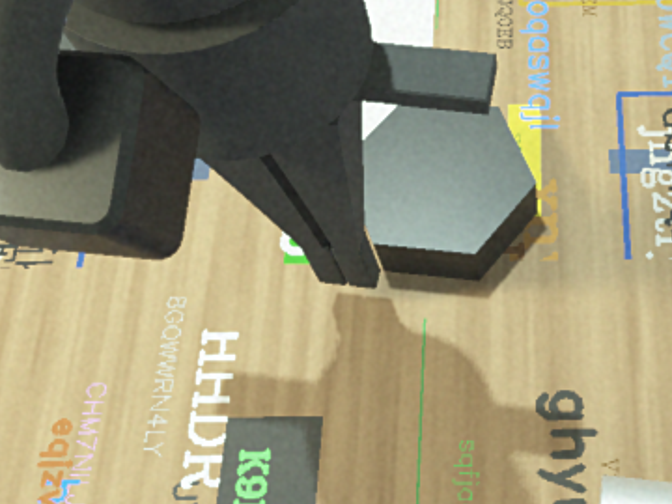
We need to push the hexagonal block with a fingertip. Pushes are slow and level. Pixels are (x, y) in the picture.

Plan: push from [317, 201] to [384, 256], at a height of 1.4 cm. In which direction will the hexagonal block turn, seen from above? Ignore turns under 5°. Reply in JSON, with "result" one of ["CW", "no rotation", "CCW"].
{"result": "CCW"}
